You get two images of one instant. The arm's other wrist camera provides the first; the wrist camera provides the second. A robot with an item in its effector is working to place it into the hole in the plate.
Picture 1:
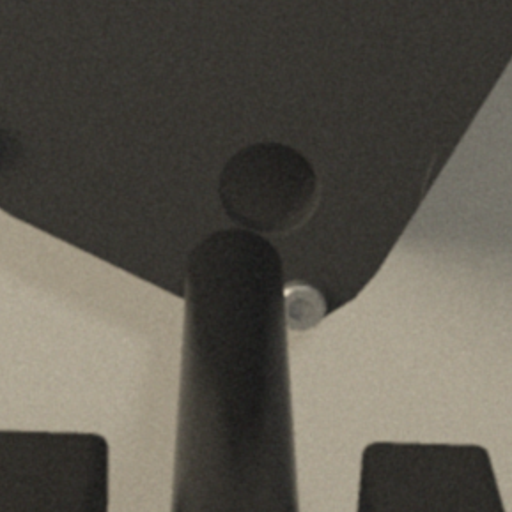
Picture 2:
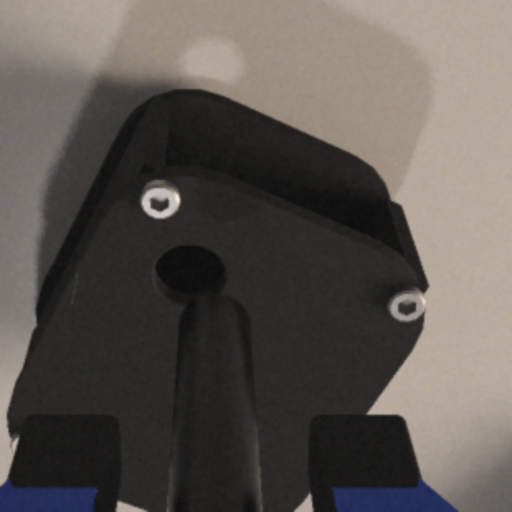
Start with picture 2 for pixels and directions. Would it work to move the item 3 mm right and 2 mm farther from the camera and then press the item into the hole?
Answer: Not yet. That move goes the wrong way. Tilt the item's tail end 5 deg farther from the camera, pivoting on its tip. Move the item 3 mm left and 2 mm farther from the camera. Then slide it straight in.
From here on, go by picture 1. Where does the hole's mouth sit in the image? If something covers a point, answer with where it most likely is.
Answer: [269, 189]
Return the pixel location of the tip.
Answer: [234, 271]
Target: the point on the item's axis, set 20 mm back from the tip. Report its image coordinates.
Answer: [234, 403]
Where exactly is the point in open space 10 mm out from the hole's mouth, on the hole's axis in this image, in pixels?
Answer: [272, 230]
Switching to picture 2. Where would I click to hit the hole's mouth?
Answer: [189, 276]
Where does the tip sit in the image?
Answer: [214, 325]
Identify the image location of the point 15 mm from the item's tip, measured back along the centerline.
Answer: [214, 400]
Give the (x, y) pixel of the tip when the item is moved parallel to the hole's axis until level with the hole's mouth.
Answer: [214, 261]
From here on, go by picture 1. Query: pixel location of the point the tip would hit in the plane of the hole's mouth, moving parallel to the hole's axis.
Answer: [234, 210]
